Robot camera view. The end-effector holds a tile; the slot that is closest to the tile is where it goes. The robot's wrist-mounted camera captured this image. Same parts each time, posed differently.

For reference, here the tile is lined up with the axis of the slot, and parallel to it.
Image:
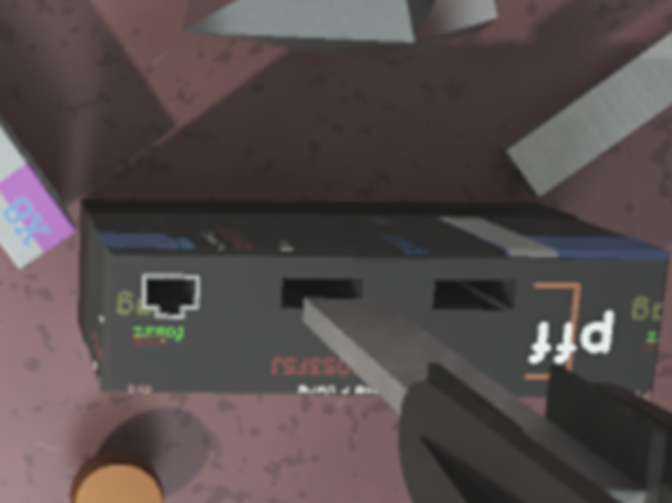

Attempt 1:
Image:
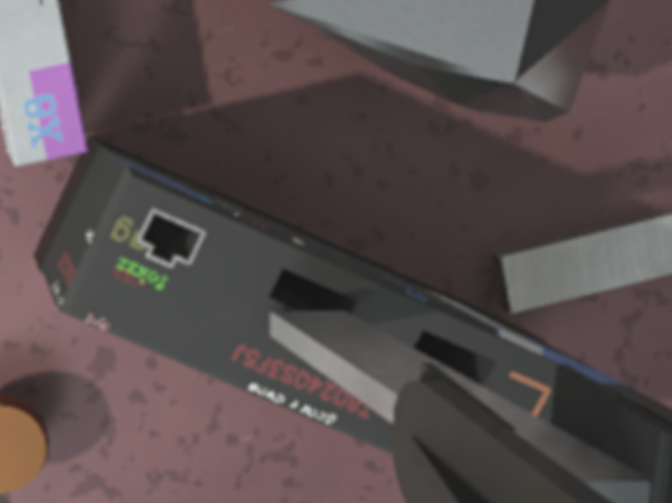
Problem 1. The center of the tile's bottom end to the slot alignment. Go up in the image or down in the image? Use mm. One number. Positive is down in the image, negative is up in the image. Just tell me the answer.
-4.8
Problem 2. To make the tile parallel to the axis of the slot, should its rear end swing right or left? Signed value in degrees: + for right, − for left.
-4
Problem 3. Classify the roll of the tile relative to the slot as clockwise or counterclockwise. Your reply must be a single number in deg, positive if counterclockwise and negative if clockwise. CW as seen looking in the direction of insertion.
24
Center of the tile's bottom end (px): x=306, y=322
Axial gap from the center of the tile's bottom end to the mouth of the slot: 2.2 mm

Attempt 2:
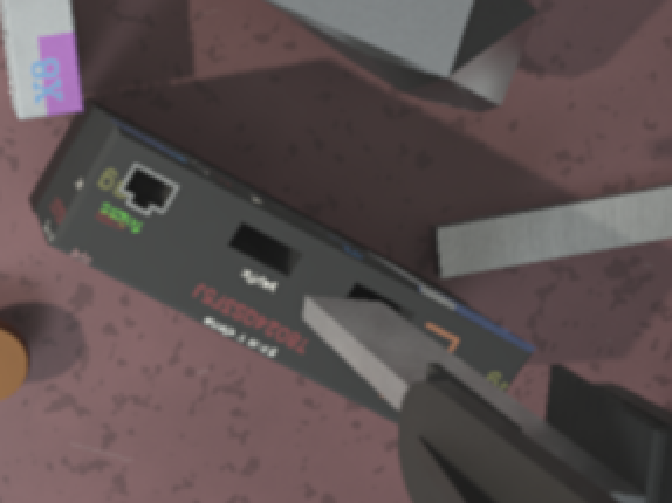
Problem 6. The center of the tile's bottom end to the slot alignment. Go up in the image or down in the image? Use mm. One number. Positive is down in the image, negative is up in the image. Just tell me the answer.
-2.4
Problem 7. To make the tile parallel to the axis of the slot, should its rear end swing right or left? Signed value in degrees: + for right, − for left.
2
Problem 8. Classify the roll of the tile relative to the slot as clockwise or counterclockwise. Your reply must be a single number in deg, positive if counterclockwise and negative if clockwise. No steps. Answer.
23
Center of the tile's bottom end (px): x=341, y=310
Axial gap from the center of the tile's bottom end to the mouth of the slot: 41.9 mm

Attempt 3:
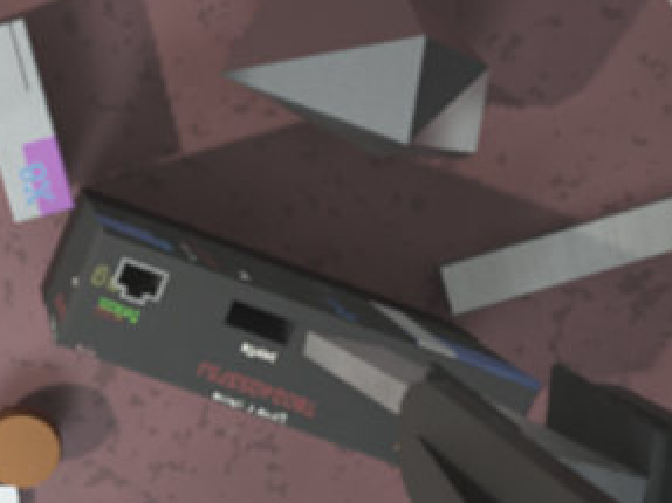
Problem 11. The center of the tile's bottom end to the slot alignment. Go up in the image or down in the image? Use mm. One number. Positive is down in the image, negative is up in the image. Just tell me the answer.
10.1
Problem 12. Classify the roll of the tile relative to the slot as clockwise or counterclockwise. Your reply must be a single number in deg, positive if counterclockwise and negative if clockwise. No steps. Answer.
8
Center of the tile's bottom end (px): x=343, y=350
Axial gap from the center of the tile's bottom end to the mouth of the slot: 50.8 mm

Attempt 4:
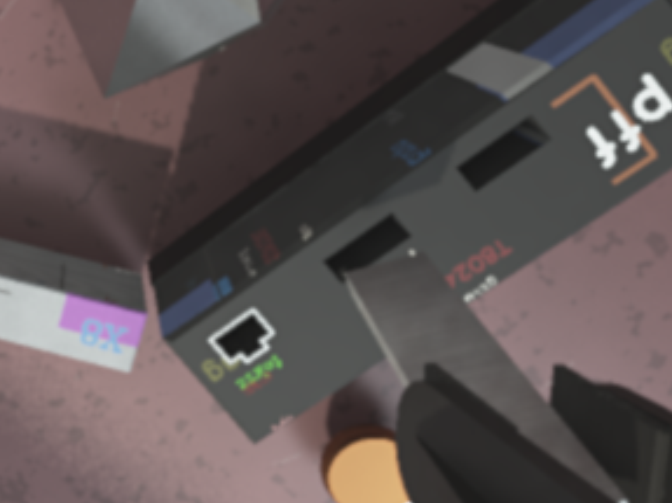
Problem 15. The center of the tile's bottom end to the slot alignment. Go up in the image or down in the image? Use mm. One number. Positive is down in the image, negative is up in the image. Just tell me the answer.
-1.4
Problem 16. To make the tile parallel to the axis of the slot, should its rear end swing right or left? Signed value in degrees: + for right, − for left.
1
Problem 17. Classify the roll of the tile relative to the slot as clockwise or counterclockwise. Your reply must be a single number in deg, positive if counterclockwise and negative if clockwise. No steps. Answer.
-21
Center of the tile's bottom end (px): x=386, y=272
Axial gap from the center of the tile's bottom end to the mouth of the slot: 12.3 mm
